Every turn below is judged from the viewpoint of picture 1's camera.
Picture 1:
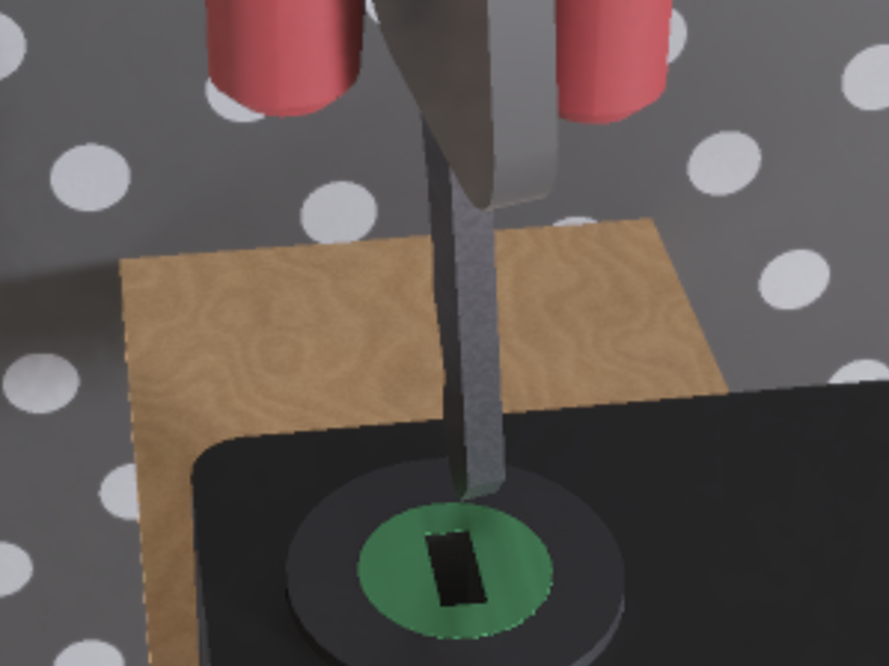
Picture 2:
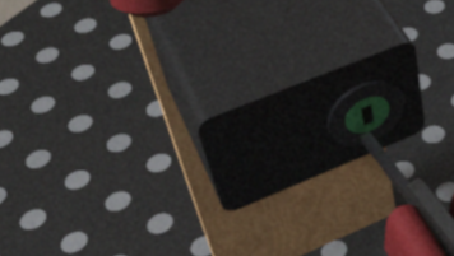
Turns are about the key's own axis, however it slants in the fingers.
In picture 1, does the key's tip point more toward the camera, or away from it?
Away

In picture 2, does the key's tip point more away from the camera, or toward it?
Away

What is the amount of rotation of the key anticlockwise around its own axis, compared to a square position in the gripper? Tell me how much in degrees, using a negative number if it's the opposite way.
17

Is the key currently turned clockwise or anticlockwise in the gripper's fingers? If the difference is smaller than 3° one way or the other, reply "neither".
Anticlockwise
